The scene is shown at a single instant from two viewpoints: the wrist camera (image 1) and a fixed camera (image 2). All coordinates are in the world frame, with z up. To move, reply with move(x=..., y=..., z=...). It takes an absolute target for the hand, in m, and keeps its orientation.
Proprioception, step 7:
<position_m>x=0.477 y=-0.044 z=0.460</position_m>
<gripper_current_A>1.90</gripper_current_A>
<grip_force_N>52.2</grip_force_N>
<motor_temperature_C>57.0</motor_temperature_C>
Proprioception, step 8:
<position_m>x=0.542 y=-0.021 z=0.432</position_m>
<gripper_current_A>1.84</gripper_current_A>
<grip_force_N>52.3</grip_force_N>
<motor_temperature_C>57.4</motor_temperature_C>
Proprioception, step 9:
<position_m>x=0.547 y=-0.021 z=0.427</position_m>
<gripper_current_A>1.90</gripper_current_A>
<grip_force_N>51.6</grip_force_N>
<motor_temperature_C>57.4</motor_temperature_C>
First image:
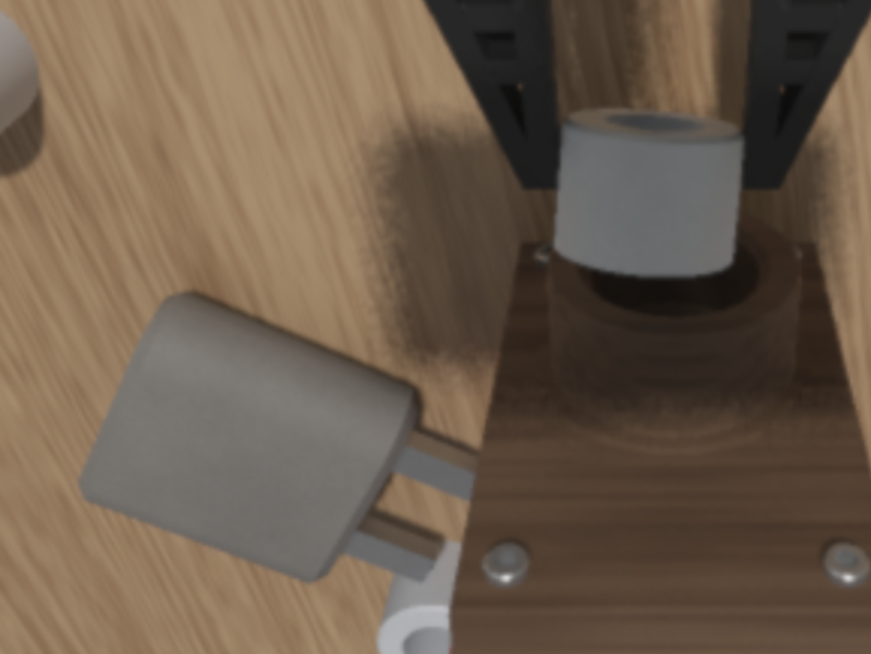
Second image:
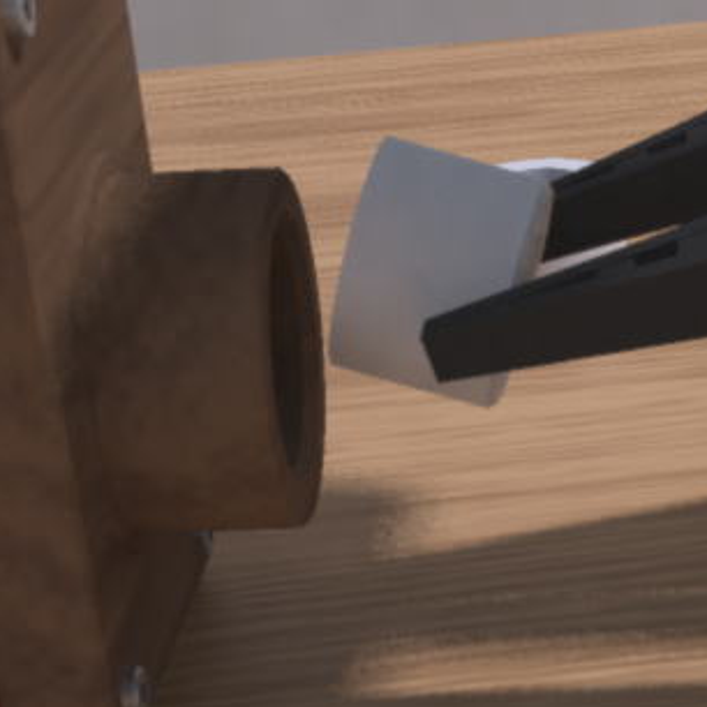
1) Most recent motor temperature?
57.4 C
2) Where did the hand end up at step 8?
x=0.542 y=-0.021 z=0.432
